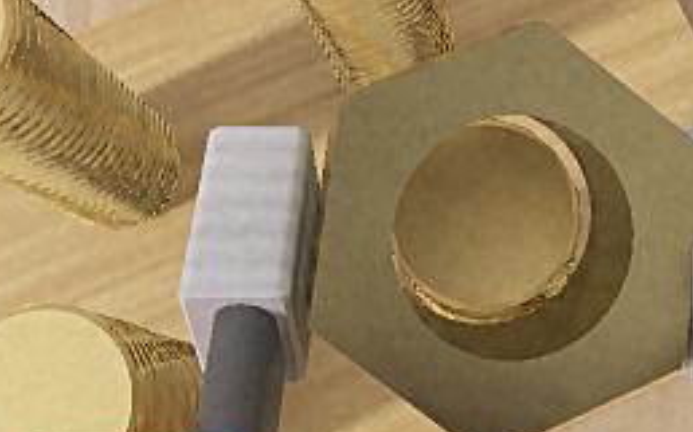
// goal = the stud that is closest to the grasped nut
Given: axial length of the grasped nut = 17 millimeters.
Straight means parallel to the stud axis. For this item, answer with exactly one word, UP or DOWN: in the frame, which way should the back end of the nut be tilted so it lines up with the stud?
UP
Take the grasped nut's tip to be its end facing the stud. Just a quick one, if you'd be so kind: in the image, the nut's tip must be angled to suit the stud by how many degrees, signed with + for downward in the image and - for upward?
+15.1°
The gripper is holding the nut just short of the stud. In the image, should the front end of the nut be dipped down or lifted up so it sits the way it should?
down
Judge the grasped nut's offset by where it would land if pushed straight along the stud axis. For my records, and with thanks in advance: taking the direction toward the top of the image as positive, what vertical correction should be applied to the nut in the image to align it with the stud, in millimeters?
+1 mm
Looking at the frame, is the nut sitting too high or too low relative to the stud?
Too low
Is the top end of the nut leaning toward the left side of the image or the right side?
Right side
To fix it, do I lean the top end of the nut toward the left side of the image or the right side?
Left side
